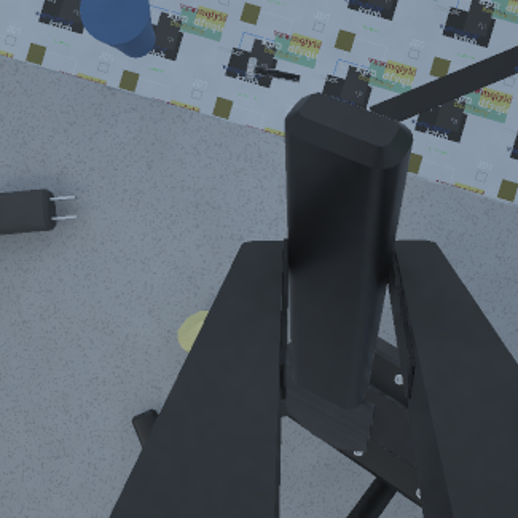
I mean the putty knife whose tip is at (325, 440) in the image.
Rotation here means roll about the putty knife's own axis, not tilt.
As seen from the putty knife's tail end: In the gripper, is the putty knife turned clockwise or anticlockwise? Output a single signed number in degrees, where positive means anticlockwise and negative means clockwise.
-29
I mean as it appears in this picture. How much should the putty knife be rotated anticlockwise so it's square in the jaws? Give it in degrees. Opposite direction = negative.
29
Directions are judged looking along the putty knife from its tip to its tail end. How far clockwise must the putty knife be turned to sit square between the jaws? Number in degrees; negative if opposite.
29
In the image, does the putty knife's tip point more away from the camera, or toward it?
away
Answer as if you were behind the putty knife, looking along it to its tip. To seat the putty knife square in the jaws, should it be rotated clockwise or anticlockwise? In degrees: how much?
29° anticlockwise
